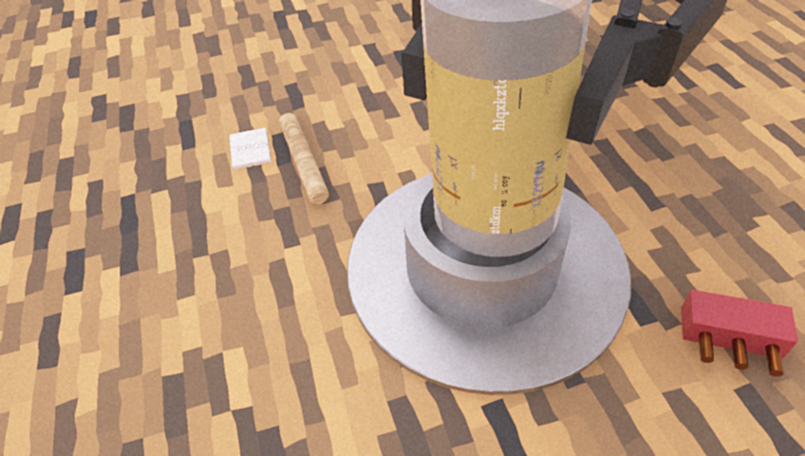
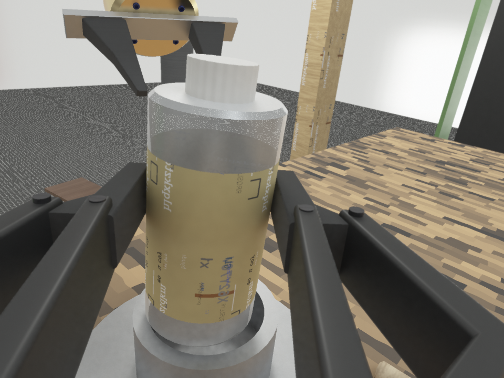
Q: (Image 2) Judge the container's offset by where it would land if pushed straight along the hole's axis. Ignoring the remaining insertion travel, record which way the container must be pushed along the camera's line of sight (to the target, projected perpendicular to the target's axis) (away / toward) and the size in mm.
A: Away, 0.9 mm
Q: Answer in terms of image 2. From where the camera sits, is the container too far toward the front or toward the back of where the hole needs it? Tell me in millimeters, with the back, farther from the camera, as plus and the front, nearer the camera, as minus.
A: -0.9 mm
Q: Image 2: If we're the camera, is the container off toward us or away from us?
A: toward us
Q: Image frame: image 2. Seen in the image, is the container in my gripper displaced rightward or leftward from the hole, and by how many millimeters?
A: Leftward, 3.7 mm
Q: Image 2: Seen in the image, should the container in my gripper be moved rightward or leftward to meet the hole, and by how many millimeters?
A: Rightward, 3.7 mm
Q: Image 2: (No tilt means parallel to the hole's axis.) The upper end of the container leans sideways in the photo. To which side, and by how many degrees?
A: Right, 3°
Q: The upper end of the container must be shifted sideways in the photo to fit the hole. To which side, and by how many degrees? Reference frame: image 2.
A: Left, 3°
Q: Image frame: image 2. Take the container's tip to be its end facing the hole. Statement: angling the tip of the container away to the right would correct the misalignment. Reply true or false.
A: true
